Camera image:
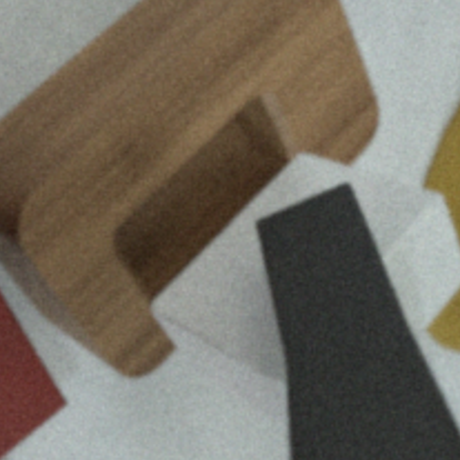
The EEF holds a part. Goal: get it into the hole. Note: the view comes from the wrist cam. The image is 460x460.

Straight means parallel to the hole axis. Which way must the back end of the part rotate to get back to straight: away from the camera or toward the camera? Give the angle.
Away from the camera, 2°
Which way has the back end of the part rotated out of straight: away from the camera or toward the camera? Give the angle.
Toward the camera, 2°
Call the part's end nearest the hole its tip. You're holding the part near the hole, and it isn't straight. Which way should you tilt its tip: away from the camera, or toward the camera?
toward
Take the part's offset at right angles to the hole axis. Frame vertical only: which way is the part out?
Toward the bottom
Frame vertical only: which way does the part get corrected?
Toward the top
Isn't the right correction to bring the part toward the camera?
No
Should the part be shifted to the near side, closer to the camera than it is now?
No
